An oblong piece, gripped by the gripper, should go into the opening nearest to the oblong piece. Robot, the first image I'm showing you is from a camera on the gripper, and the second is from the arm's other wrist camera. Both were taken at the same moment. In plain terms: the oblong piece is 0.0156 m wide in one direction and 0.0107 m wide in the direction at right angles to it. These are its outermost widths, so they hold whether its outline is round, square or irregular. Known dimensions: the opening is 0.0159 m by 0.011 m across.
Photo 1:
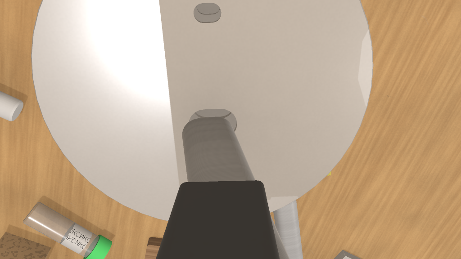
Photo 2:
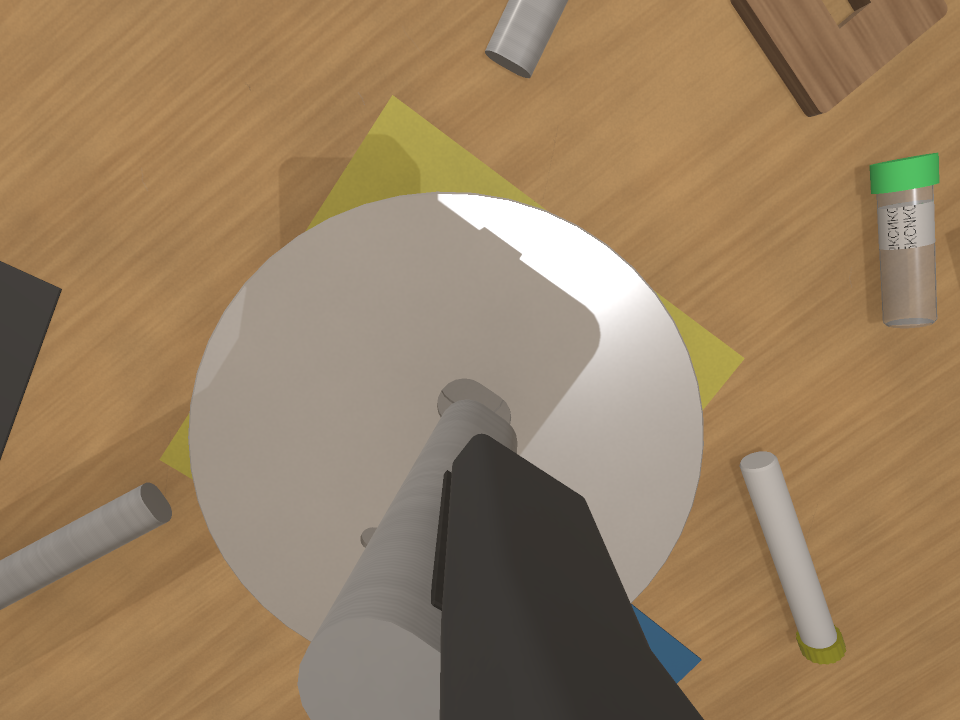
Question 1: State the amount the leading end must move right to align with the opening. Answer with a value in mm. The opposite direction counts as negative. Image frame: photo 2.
-0.4
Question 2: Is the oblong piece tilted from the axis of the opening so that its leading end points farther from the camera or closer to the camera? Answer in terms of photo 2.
farther
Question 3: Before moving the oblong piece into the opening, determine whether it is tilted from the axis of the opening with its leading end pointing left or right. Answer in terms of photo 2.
right
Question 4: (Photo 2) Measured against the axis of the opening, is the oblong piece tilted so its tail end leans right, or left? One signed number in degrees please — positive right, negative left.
-6
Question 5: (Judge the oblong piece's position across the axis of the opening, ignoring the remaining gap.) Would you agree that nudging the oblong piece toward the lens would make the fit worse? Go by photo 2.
No
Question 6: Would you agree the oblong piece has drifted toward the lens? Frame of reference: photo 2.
No
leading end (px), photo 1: (207,133)
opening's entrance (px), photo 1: (212,124)
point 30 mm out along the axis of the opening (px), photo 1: (212,173)
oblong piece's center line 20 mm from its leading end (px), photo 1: (216,166)
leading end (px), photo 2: (478,434)
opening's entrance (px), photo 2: (474,411)
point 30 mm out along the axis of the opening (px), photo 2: (479,470)
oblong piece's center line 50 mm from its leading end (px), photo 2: (442,558)
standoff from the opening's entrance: 9.0 mm
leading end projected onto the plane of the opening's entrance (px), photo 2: (476,419)
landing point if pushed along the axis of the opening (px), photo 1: (208,121)
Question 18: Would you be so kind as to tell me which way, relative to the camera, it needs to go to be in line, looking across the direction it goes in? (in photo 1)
Away from the camera
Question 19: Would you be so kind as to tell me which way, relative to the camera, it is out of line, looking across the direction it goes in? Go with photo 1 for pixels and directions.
Toward the camera
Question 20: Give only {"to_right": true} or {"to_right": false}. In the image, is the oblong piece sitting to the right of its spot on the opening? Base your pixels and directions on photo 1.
{"to_right": false}
